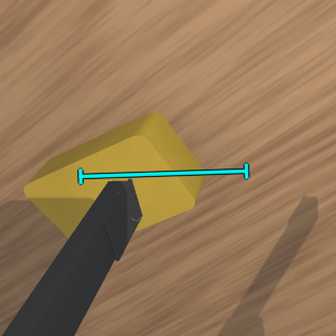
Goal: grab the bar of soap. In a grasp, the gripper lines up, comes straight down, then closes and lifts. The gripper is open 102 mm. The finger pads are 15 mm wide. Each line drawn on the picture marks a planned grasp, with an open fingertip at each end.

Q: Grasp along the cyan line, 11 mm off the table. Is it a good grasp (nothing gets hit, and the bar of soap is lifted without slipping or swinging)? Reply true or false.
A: false
